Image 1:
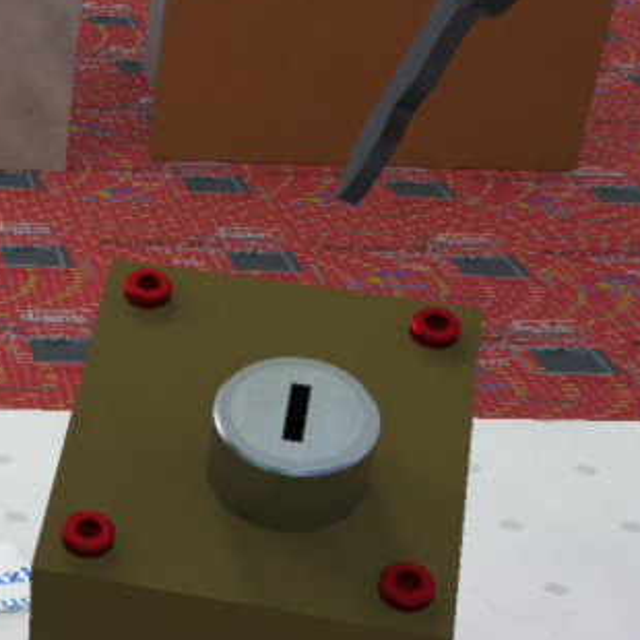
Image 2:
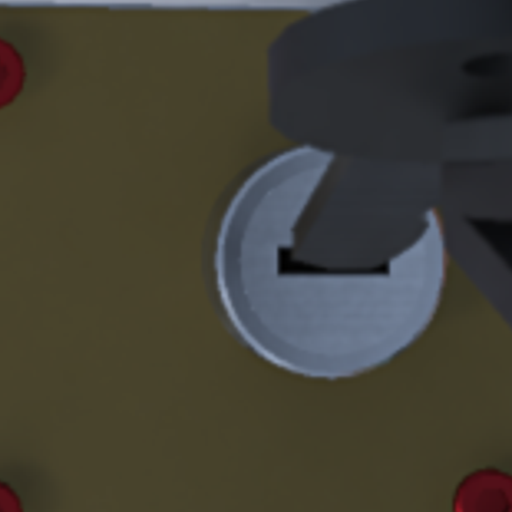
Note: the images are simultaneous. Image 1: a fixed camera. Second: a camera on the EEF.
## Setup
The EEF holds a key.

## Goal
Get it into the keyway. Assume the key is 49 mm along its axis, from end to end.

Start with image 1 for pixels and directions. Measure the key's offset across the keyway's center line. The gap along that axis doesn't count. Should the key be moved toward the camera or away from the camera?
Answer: toward the camera
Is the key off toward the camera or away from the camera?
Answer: away from the camera
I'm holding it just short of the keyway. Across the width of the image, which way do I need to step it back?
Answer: To the left.
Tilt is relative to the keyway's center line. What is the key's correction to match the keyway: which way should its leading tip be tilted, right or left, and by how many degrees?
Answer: Right, 16 degrees
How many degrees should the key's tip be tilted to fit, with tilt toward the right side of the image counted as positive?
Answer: 16°
